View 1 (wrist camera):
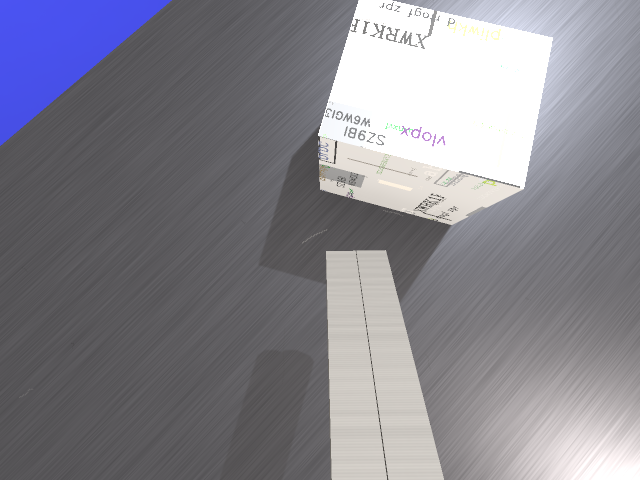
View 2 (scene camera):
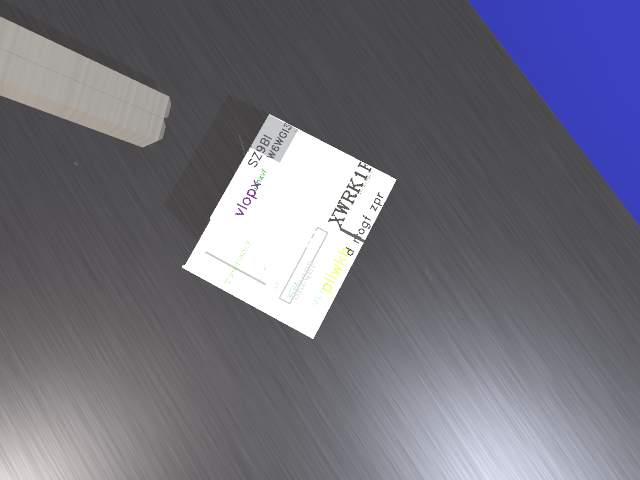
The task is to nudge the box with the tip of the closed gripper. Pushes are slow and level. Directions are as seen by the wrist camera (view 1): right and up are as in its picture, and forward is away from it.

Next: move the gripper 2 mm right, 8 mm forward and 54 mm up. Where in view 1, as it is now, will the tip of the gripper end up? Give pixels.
[356, 117]

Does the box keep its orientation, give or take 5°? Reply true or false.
false

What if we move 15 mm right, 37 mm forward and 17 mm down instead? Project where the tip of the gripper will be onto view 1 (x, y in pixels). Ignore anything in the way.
[378, 298]

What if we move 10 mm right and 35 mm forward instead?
[367, 262]

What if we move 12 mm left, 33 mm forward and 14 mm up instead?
[319, 231]

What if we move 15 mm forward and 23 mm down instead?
[349, 326]
